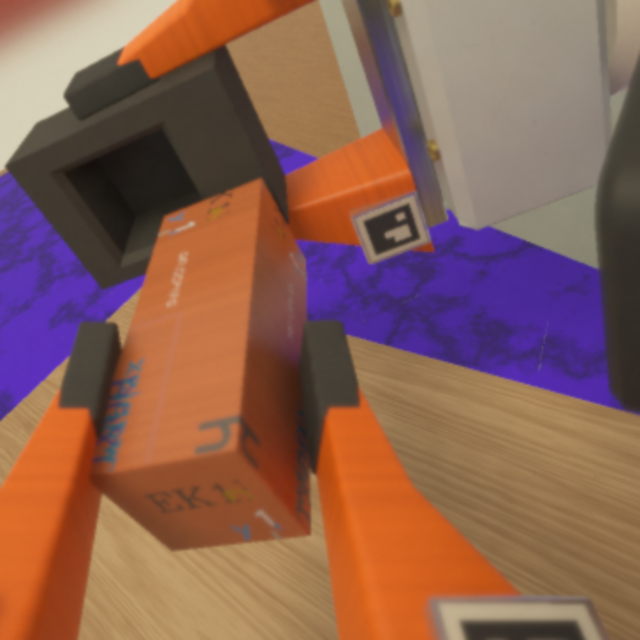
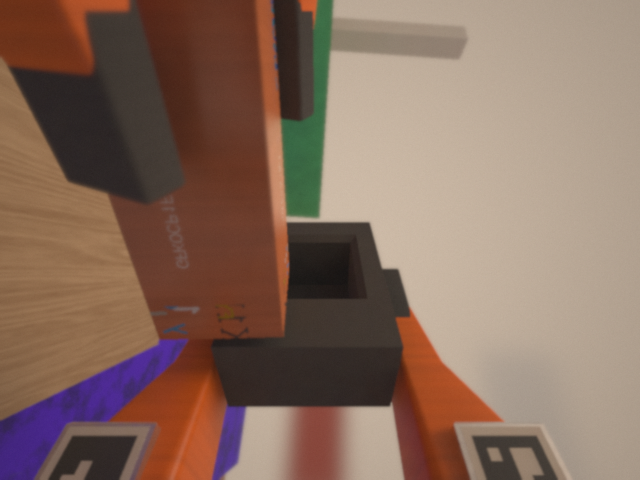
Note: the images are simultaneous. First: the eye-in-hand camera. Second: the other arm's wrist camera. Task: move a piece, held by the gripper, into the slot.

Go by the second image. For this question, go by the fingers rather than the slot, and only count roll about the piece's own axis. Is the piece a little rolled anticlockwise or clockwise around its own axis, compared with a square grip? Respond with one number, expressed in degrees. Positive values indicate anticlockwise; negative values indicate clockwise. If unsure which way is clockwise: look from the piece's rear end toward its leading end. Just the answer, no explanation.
27
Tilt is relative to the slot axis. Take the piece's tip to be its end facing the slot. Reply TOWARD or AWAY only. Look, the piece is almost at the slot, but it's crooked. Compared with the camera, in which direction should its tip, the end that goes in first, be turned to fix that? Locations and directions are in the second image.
AWAY
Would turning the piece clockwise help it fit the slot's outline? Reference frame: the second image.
Yes.
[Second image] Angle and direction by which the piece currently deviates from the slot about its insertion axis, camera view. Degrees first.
2° counterclockwise
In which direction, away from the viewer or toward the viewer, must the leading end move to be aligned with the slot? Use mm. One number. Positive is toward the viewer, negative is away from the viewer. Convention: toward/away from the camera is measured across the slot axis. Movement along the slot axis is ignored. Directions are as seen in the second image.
-14.1
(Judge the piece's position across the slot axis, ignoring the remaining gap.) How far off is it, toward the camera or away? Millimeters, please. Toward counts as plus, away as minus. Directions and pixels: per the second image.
+14.1 mm
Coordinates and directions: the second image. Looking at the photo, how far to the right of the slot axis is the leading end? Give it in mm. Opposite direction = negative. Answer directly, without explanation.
-21.3
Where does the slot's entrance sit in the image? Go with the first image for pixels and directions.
(139, 201)
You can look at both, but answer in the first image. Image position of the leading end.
(236, 238)
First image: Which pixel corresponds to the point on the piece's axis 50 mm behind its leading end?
(213, 405)
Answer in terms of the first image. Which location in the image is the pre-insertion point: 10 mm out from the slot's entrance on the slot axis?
(132, 225)
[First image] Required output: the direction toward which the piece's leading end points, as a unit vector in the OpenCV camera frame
[0.11, -0.64, 0.76]
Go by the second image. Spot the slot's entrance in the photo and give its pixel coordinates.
(308, 262)
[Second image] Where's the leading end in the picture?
(234, 299)
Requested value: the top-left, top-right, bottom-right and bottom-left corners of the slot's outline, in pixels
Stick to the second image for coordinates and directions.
(269, 237), (350, 237), (359, 293), (255, 293)
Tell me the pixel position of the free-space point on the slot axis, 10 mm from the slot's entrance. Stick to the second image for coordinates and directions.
(308, 234)
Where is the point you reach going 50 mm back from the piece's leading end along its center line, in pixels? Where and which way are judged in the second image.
(195, 77)
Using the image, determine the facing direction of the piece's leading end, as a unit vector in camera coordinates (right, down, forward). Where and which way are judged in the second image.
[0.00, 0.87, 0.49]
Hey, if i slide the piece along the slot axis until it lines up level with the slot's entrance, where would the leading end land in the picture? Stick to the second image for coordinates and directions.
(235, 304)
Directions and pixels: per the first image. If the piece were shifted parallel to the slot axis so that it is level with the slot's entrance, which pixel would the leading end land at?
(236, 234)
